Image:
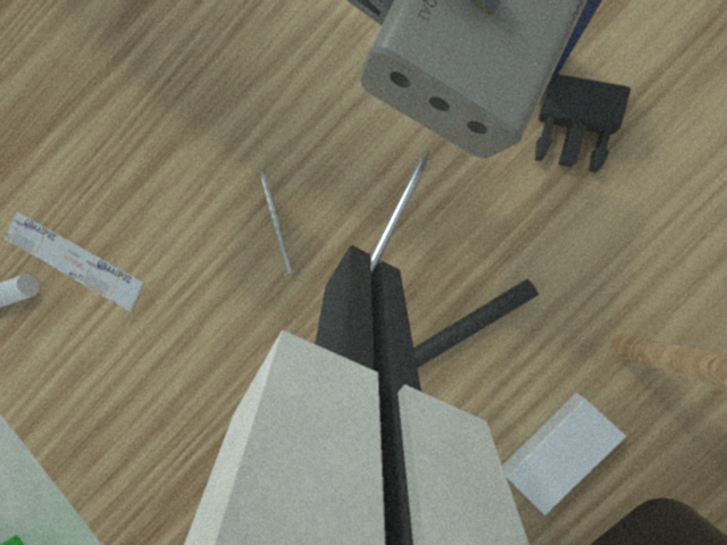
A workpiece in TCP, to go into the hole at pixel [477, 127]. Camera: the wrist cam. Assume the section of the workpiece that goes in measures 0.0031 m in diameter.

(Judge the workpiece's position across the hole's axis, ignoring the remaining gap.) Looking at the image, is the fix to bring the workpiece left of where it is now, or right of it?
The fix is to bring it right.
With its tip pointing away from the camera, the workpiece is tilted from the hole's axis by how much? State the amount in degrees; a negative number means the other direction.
0
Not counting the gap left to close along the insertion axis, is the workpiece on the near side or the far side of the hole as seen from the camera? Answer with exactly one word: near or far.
far
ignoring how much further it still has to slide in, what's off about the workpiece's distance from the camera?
it's too far
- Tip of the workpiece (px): (429, 150)
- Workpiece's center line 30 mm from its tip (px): (382, 244)
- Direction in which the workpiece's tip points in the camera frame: [0.44, -0.89, 0.07]
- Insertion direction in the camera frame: [0.44, -0.90, 0.07]
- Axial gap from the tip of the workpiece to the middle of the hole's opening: 4.9 mm
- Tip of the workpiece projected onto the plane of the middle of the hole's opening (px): (436, 135)
